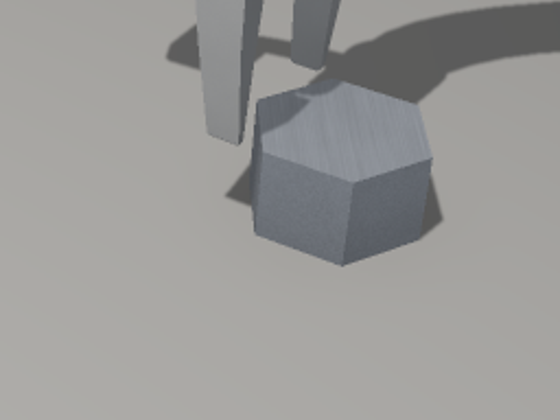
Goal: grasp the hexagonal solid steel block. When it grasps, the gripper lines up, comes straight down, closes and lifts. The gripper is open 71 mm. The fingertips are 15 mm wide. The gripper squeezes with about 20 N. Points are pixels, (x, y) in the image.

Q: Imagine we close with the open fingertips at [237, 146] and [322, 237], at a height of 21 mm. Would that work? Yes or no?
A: No
